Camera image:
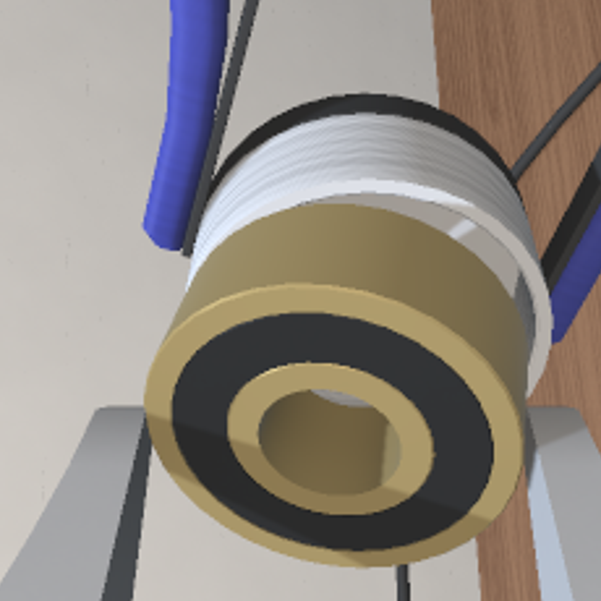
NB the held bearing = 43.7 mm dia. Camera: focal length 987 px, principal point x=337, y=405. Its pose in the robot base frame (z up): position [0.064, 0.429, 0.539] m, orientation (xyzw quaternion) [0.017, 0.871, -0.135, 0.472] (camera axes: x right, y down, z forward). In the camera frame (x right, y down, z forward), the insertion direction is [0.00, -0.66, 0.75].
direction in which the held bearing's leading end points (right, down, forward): [0.17, -0.66, 0.73]
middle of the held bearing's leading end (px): x=351, y=357
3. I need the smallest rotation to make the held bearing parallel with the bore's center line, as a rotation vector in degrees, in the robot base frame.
[-6, -5, 5]
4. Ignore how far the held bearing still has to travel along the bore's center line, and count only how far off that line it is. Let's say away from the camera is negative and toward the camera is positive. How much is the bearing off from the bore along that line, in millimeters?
+2.2 mm
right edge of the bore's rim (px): x=535, y=341
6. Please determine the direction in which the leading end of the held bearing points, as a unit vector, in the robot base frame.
[0.40, -0.83, -0.38]
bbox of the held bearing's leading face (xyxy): [183, 203, 528, 479]
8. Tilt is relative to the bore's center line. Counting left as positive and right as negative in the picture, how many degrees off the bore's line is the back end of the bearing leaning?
10°
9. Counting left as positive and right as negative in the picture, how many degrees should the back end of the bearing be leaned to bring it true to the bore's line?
-10°
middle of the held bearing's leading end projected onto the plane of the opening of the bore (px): x=351, y=332
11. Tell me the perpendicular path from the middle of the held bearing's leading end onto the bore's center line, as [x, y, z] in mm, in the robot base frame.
[0.4, 1.0, -2.7]
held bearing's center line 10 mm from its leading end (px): x=338, y=409
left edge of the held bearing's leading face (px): x=185, y=343
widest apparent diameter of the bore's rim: 340 px
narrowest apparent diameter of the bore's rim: 268 px
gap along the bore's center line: 5.1 mm
